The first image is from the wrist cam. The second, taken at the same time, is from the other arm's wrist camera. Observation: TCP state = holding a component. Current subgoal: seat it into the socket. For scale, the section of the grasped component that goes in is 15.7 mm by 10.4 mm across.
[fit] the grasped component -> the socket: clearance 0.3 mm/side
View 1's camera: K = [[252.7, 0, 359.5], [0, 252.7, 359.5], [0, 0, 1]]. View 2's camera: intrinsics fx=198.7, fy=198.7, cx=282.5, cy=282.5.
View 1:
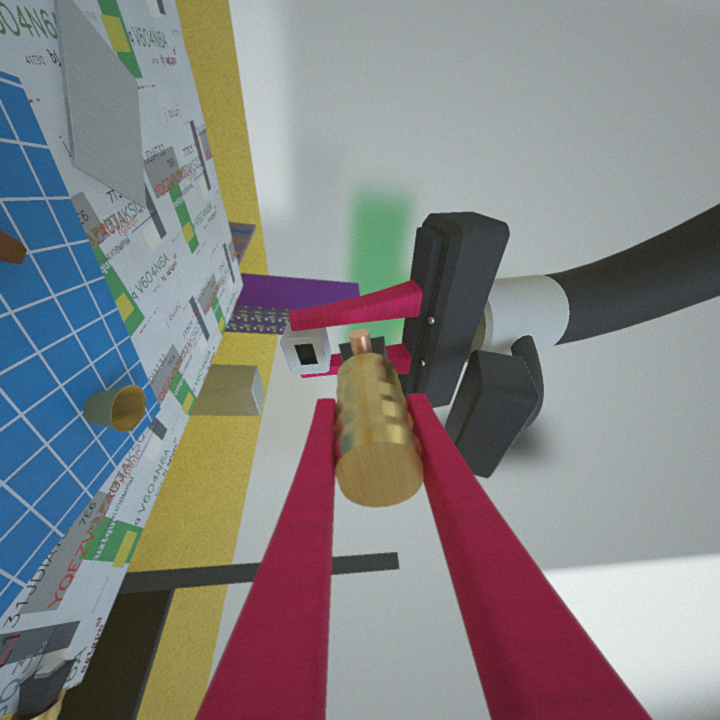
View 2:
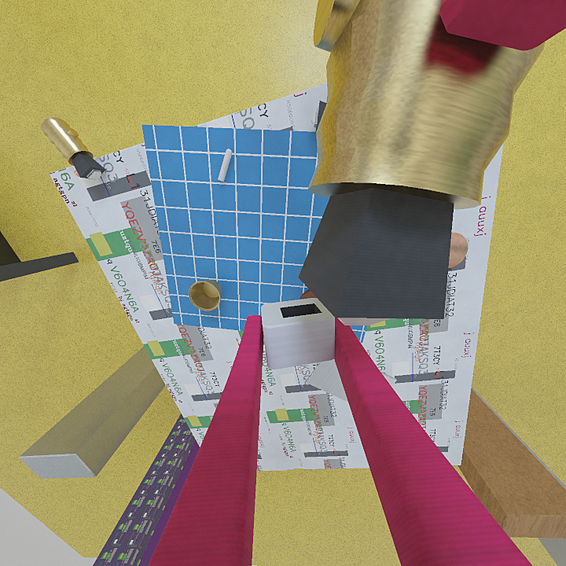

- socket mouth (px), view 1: [306, 354]
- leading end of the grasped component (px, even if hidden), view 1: [364, 354]
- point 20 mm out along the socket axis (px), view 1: [300, 378]
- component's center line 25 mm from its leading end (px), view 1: [367, 380]
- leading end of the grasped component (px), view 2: [352, 321]
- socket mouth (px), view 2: [299, 310]
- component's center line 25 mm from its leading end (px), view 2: [379, 216]
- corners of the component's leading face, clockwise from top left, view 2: [336, 316], [358, 317], [368, 325], [344, 325]
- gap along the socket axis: 11.0 mm
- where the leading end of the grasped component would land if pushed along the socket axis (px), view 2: [351, 358]
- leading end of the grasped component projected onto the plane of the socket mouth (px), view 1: [364, 341]
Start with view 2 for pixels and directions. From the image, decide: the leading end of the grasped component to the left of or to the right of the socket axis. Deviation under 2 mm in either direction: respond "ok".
right
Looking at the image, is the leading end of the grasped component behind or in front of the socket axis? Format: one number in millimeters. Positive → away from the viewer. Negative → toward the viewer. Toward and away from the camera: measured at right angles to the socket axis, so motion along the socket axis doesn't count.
-31.8
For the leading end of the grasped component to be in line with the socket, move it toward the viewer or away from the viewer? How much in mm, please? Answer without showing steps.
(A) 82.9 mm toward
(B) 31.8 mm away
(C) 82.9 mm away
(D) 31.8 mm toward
B
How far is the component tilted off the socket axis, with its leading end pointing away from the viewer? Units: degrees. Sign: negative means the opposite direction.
0
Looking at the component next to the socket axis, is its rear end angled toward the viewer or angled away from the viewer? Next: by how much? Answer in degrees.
0 degrees
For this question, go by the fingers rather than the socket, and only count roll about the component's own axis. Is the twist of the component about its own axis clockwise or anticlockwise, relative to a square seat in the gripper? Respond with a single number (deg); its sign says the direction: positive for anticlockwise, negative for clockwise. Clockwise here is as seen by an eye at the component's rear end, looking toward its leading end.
9
